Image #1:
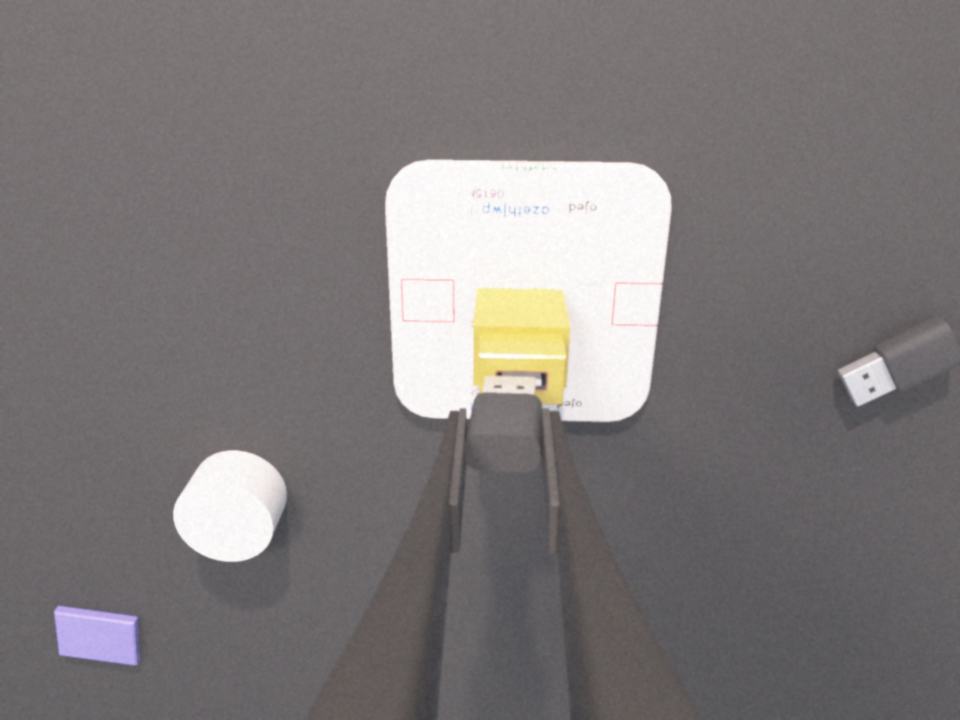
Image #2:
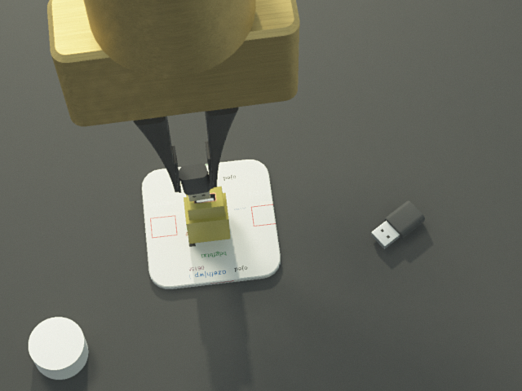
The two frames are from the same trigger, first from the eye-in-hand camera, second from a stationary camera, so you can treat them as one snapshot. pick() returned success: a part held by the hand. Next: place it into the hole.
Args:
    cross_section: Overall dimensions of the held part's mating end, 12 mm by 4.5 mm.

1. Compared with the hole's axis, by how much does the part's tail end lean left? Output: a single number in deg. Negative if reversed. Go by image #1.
4

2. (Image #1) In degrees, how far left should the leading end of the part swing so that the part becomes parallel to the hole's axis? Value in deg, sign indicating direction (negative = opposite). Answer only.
4

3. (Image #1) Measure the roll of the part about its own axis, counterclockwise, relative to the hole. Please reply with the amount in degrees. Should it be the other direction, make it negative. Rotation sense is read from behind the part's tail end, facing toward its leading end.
1

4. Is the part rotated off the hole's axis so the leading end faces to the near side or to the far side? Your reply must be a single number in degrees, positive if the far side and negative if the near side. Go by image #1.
0

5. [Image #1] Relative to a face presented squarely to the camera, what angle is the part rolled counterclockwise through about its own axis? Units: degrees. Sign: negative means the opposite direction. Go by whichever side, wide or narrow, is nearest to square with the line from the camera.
6
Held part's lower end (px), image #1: (510, 384)
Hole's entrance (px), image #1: (521, 380)
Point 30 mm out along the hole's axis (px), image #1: (524, 447)
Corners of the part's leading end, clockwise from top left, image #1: (485, 375), (535, 376), (535, 393), (485, 391)
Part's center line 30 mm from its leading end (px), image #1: (502, 451)
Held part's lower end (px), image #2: (199, 196)
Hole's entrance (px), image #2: (204, 198)
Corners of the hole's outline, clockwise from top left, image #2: (193, 195), (215, 193), (215, 200), (194, 203)
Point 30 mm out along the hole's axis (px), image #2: (201, 173)
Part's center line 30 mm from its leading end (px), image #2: (193, 172)
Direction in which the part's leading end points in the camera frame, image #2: [0.07, 0.45, 0.89]
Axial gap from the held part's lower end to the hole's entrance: 2.2 mm
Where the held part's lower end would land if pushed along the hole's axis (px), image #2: (199, 198)
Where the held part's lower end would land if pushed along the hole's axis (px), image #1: (510, 380)
